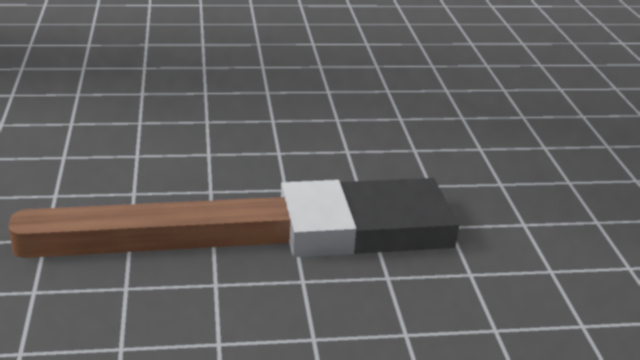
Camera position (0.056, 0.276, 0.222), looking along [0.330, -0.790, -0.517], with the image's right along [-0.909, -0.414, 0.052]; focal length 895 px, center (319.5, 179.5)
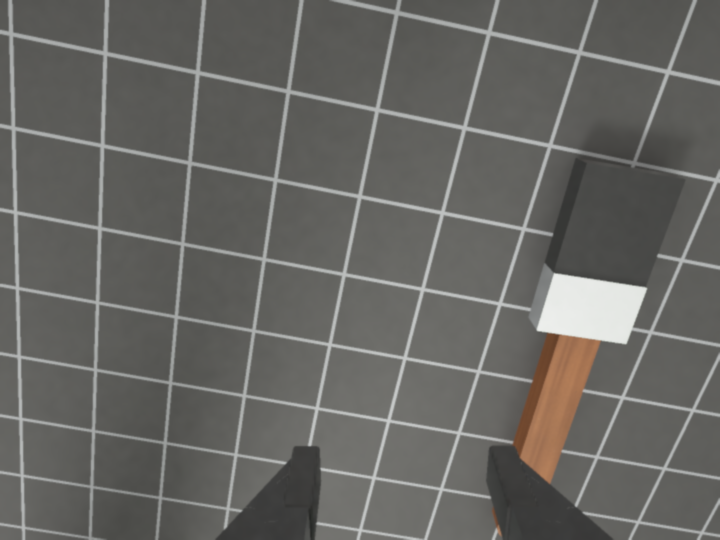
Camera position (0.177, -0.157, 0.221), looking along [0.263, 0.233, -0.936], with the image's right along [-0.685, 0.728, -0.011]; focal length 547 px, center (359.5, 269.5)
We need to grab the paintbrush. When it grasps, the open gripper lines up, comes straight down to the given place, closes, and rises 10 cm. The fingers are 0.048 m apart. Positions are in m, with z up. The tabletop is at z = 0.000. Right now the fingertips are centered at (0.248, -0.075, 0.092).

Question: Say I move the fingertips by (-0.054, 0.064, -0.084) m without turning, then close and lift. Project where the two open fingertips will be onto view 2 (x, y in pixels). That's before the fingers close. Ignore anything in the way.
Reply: (529, 341) and (640, 340)

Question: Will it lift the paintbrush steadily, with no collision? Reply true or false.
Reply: true

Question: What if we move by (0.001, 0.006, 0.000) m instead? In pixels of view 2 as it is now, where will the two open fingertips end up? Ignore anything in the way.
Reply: (332, 478) and (496, 477)

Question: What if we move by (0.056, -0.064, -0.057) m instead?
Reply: (112, 354) and (235, 354)

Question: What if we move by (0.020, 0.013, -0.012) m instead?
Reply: (312, 497) and (460, 497)
